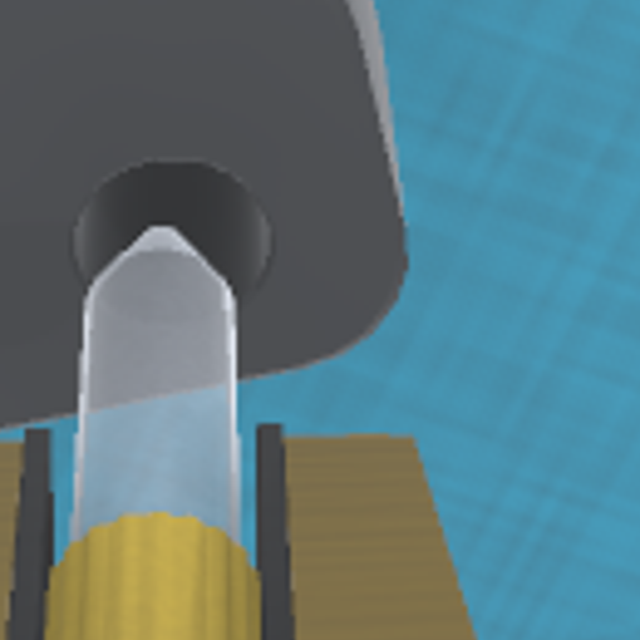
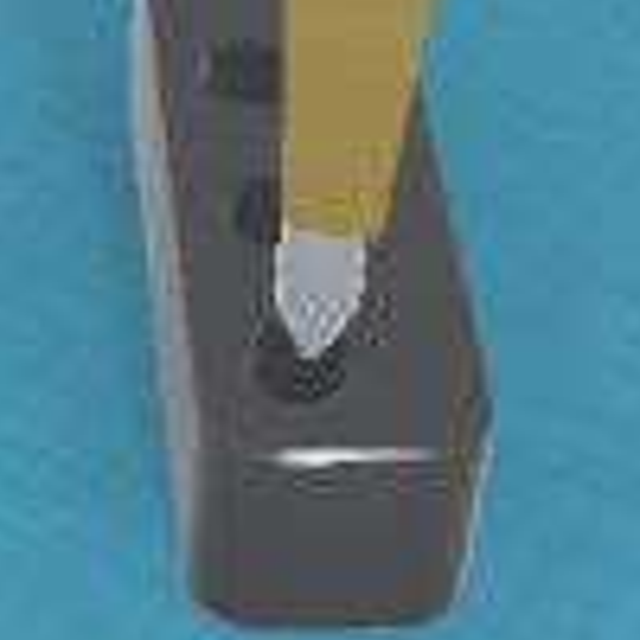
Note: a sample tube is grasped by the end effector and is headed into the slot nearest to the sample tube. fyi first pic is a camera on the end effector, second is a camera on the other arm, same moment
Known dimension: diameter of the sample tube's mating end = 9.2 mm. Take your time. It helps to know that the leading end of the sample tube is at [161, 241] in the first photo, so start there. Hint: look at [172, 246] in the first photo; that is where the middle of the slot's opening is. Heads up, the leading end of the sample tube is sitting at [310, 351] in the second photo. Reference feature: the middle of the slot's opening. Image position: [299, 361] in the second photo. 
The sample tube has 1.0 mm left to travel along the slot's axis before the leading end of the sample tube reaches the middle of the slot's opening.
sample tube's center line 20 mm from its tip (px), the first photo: [157, 425]
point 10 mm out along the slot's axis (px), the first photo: [171, 333]
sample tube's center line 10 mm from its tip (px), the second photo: [318, 285]
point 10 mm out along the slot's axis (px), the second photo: [307, 295]
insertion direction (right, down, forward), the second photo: [-0.06, 0.72, 0.69]
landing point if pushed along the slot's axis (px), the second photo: [309, 358]
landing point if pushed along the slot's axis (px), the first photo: [161, 232]

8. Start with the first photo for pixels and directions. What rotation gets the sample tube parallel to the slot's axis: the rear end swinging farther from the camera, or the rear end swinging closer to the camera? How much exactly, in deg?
0°

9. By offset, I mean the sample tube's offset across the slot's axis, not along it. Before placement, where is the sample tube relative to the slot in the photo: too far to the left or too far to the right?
It's too far to the left.

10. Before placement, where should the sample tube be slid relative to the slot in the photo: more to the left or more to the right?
It should be slid more to the right.

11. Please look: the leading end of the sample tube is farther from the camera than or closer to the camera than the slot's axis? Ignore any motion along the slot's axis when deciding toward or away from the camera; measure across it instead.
closer
